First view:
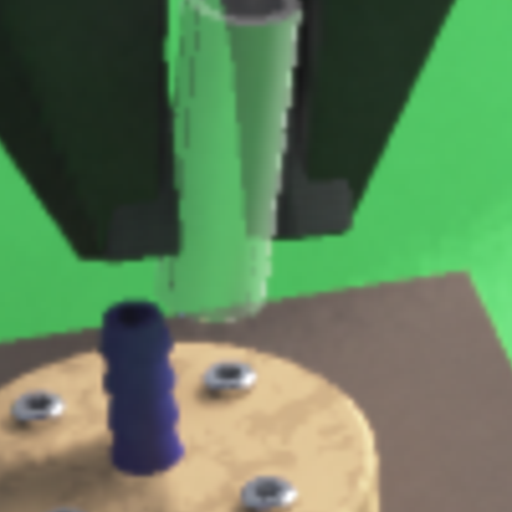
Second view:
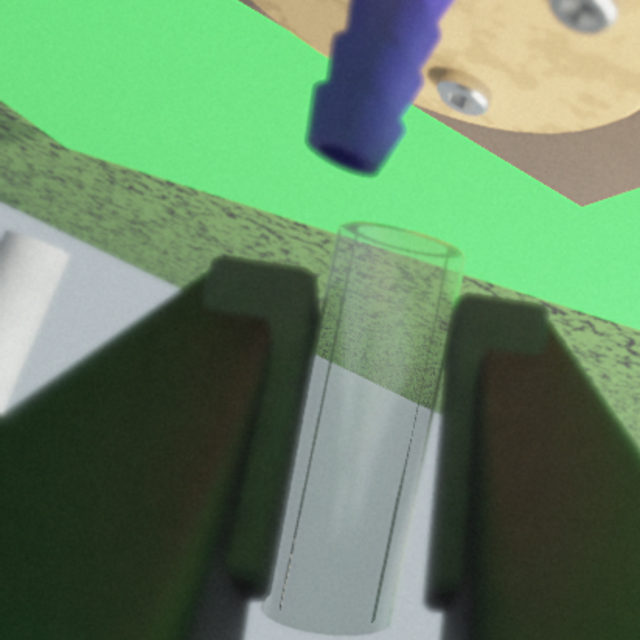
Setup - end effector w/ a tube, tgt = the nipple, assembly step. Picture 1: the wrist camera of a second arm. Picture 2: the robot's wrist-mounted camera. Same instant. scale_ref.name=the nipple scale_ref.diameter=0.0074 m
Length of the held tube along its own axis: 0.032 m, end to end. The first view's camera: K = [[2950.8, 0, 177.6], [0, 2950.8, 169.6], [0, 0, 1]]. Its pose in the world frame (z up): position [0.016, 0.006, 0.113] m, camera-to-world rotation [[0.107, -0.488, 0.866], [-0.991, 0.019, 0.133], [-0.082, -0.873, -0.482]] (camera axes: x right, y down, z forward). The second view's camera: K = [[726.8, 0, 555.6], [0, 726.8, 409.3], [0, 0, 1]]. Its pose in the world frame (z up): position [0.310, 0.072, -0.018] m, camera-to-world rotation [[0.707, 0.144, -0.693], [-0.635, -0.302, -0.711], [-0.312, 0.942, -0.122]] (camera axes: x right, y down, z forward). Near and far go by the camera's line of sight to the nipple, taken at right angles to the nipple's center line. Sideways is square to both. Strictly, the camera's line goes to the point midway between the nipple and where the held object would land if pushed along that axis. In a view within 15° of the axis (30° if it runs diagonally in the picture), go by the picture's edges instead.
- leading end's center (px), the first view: (209,294)
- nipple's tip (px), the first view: (132,314)
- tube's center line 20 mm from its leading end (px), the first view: (229,112)
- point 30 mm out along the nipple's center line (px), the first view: (103,39)
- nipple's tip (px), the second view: (342,157)
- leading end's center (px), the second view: (403,240)
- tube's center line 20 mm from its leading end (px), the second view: (356,473)
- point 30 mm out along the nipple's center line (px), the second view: (194,538)
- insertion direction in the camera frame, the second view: [0.31, -0.94, 0.12]
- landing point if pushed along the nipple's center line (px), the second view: (415,209)
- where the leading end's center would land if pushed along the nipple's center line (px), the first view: (211,319)
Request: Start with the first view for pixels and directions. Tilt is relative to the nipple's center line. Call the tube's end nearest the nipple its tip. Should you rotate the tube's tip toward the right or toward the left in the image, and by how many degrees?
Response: Toward the right, 9.6°
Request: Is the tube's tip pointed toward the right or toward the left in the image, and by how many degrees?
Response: Toward the left, 9.6°
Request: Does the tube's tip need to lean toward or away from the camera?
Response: It needs to lean toward the camera.
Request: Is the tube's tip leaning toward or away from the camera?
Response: It's leaning away from the camera.
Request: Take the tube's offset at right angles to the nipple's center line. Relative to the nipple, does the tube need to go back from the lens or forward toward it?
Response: Back from the lens, 2 mm.
